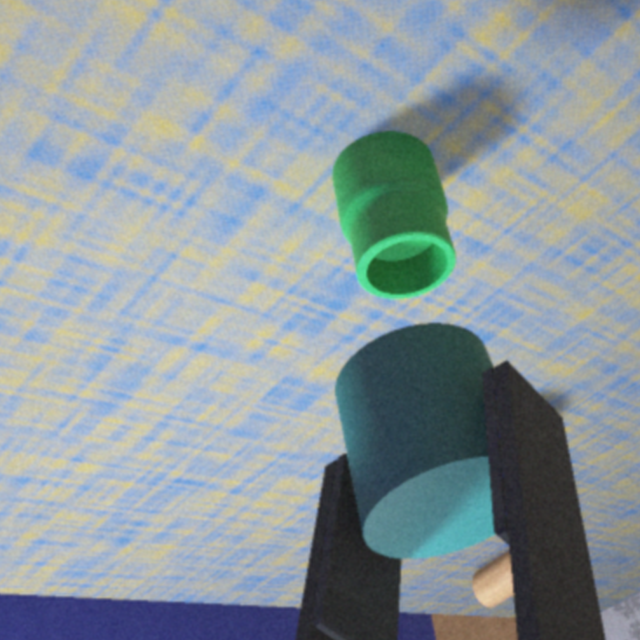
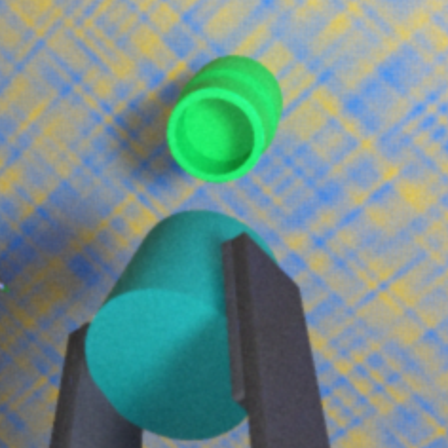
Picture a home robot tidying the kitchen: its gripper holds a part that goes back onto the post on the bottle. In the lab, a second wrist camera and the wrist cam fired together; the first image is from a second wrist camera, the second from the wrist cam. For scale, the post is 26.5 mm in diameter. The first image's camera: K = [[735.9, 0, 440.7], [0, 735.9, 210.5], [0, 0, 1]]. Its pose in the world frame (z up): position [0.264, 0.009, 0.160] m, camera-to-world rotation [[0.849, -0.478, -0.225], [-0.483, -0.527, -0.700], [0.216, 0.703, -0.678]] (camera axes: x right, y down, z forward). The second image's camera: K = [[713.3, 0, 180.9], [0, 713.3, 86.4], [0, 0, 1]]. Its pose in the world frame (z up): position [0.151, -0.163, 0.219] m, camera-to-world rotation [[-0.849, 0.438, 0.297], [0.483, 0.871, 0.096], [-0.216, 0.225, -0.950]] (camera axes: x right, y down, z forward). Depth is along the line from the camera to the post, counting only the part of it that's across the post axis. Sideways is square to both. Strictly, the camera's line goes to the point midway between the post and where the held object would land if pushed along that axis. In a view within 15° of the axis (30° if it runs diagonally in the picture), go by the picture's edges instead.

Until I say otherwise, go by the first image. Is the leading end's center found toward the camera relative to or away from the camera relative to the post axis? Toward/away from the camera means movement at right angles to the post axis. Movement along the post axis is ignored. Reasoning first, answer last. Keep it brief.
The first image: leading end at [412, 375], post at [407, 268]
The second image: leading end at [208, 275], post at [214, 136]
Let g be the gap along the axis, d the offset away from the first image's camera, and s the offset to the right in the first image
s ≈ -4.4 mm
In the first image it looks 21.4 mm out along the axis: 0.78 g + 0.63 d + 0.01 s = 21.4
In the second image it looks 26.3 mm out along the axis: 0.34 g - 0.78 d + 0.53 s = 26.3
Solving: g = 42.3 mm, d = -18.3 mm
So: toward
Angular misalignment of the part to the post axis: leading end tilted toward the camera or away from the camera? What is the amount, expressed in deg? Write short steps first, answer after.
If it were straight, the part would be seen about 59° from end-on
It's seen about 54° from end-on
Its tail end leans 59 - 54 = 5° toward the camera, so its leading end points away from the camera
So: 5 deg away
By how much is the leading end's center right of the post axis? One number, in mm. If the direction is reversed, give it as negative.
-4.4
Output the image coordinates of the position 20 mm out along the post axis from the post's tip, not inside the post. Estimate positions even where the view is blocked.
[422, 330]
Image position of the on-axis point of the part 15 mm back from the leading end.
[431, 438]
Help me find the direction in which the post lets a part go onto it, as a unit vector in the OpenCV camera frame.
[-0.22, -0.70, 0.68]
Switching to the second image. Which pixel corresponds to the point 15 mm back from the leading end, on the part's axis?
[190, 317]
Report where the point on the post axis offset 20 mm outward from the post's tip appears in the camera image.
[199, 160]
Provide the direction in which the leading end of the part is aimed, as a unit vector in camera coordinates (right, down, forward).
[0.27, -0.31, 0.91]
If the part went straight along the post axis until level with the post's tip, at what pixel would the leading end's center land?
[236, 201]
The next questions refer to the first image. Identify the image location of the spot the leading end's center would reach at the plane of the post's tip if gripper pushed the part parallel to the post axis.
[379, 225]
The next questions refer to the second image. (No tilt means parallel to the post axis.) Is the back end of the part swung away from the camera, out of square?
Yes
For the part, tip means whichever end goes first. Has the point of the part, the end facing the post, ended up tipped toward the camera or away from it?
Toward the camera
